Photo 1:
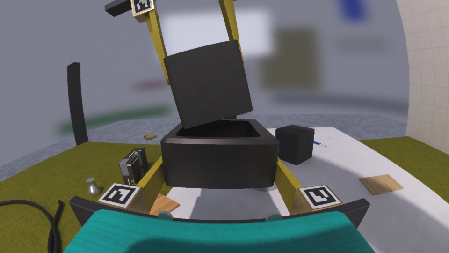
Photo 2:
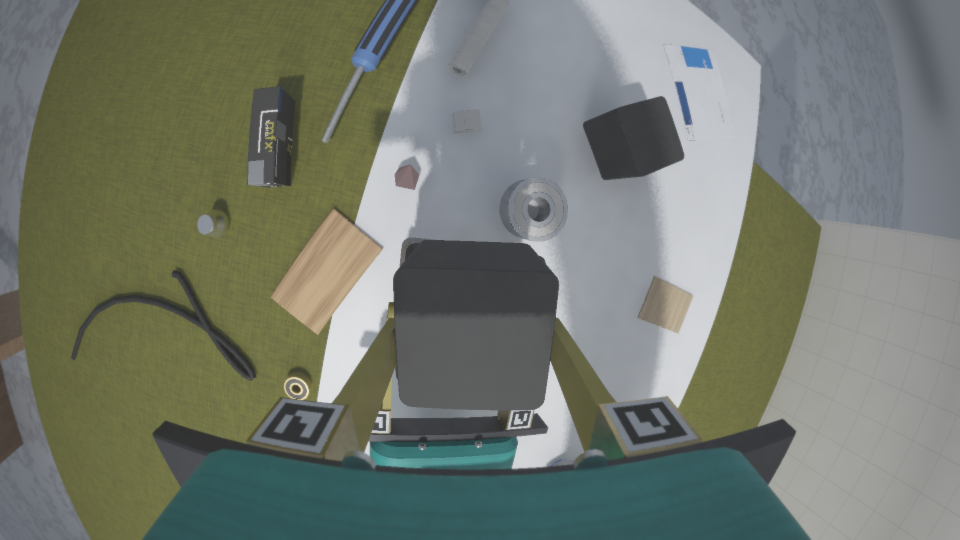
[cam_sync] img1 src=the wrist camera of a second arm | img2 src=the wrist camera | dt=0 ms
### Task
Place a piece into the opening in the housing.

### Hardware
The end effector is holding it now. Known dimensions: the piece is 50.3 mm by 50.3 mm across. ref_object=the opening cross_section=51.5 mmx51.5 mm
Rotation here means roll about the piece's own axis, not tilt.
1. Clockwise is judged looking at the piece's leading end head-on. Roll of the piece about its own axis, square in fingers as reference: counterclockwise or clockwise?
Counterclockwise

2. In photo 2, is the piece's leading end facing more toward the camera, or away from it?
Away

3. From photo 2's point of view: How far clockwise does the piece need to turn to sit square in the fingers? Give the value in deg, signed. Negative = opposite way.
-2.0
